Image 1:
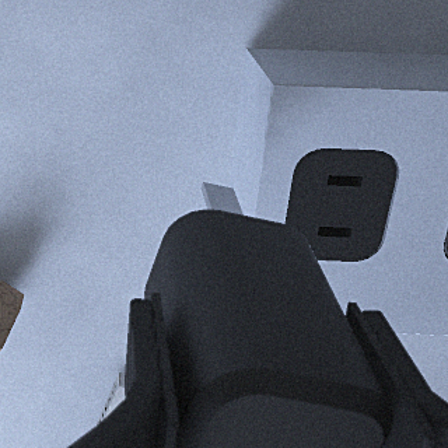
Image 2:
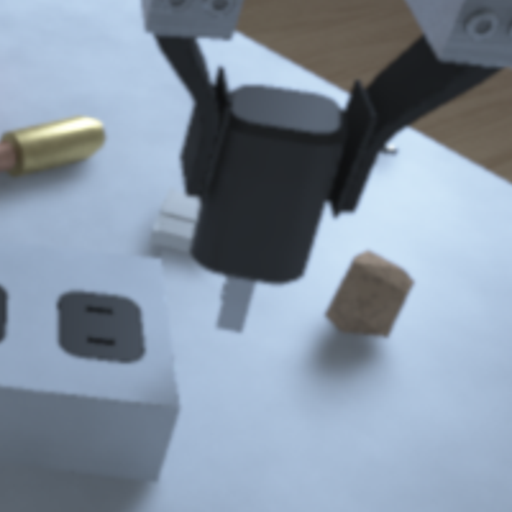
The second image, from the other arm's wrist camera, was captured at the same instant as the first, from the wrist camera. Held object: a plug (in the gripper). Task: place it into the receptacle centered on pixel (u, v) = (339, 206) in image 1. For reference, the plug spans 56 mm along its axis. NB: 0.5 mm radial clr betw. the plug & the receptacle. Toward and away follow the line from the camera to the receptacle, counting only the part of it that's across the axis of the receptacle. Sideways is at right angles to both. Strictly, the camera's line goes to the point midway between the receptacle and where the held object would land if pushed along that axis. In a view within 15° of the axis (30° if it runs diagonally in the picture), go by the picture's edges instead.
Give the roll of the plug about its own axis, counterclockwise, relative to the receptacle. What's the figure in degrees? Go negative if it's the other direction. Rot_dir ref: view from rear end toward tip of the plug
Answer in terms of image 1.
-12
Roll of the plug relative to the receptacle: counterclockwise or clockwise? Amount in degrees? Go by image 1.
Clockwise, 12 degrees
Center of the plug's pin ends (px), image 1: (206, 212)
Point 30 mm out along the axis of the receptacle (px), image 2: (121, 231)
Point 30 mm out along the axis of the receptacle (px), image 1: (396, 291)
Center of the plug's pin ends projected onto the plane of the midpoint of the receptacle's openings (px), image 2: (220, 346)
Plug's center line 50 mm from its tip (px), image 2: (278, 133)
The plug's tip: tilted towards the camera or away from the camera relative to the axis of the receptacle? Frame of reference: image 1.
Towards
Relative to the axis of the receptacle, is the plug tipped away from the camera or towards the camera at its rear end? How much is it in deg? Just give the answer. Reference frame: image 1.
Away, 4 degrees
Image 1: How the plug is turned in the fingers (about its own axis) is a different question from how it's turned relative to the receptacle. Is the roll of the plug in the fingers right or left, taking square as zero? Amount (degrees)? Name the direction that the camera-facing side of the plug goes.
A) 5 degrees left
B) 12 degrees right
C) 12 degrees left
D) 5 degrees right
B
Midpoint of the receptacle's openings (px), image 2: (100, 325)
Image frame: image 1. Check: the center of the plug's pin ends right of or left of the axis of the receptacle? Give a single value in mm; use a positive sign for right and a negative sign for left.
-25.2
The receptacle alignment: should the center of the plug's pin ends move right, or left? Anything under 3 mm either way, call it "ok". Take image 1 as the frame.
Right
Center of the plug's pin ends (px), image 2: (230, 316)
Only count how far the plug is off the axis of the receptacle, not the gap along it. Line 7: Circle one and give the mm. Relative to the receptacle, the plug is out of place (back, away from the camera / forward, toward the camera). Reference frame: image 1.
Forward, toward the camera, 17.6 mm
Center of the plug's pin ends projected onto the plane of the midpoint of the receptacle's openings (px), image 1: (200, 189)
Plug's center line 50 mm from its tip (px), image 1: (268, 420)
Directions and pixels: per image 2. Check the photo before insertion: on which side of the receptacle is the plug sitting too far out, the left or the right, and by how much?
The right, 30.4 mm
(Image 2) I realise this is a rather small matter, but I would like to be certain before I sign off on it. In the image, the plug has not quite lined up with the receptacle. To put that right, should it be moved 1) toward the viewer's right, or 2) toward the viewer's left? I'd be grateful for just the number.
2
